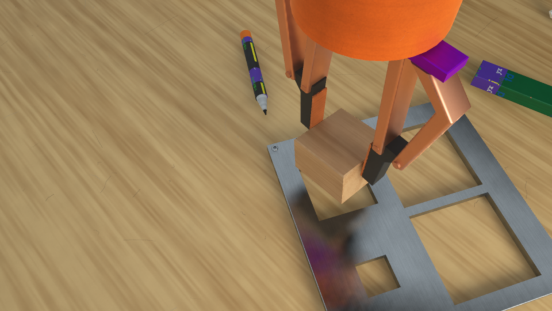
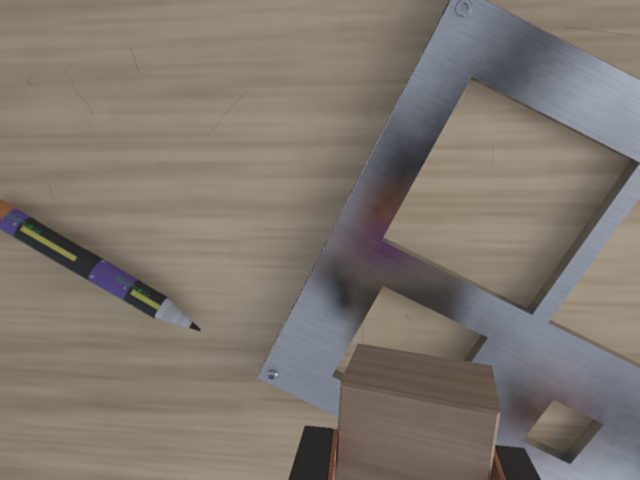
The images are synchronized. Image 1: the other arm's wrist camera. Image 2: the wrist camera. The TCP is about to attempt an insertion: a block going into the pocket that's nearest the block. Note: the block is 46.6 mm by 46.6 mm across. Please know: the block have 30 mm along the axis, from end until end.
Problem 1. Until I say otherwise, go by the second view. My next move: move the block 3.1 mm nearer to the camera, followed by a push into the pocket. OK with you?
Not yet. Swing the block's rear end 8° to the right and 6° further from the camera, pivoting on its leading end. Roll it 24° clockwise, as seen from its rear end. Then make that move, and push it straight in.
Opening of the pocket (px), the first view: (337,185)
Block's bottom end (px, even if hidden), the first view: (340,167)
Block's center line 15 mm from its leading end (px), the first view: (341,154)
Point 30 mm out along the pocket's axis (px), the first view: (341,165)
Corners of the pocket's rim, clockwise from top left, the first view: (298,168), (353,152), (378,203), (319,221)
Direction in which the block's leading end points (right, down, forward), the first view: [0.07, 0.67, 0.74]
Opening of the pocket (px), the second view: (407,357)
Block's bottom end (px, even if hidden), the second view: (416,411)
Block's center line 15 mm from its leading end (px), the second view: (413,435)
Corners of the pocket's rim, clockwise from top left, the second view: (383,286), (488,337), (429,423), (331,376)
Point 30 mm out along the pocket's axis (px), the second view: (413,400)
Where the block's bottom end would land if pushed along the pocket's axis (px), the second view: (409,363)
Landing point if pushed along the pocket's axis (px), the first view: (335,188)
